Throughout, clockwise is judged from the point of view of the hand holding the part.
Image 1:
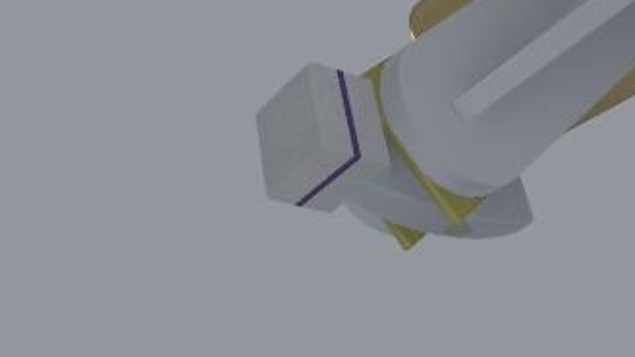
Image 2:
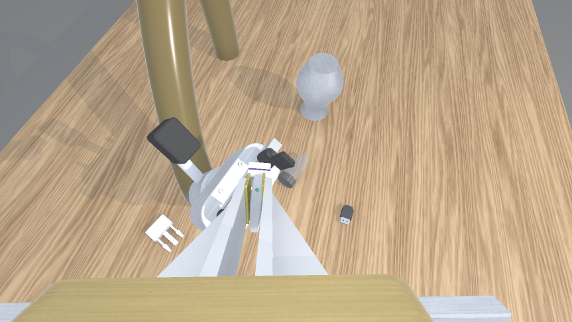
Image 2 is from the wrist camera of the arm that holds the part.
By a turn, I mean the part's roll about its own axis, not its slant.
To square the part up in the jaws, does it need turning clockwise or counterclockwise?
Counterclockwise

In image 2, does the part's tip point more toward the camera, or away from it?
Away
